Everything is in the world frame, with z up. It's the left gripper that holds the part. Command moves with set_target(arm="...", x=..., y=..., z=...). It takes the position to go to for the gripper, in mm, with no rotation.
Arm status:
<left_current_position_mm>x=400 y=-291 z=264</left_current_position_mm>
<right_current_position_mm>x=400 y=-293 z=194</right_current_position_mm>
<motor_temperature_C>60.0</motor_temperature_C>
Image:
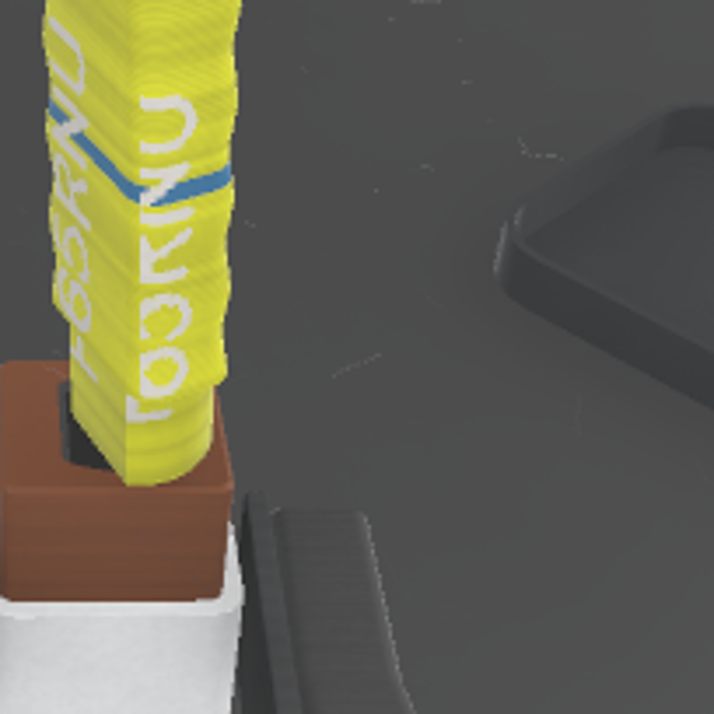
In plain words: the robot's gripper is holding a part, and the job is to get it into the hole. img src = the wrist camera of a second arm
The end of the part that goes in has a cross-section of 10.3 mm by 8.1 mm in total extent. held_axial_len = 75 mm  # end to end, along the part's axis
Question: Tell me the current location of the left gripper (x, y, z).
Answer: x=400 y=-291 z=264
